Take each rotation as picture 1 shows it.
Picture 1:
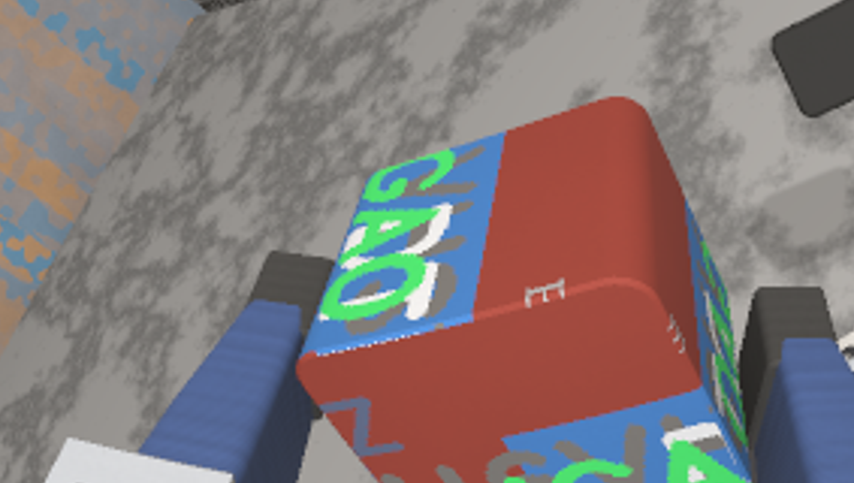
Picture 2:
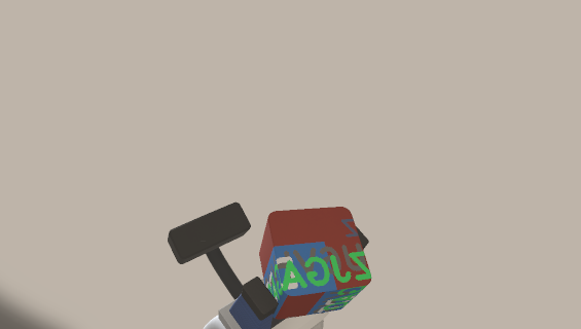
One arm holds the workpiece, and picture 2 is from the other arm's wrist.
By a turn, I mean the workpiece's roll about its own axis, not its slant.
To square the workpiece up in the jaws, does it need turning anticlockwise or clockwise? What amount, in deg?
26° clockwise
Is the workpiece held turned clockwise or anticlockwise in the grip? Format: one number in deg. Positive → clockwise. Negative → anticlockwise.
-26
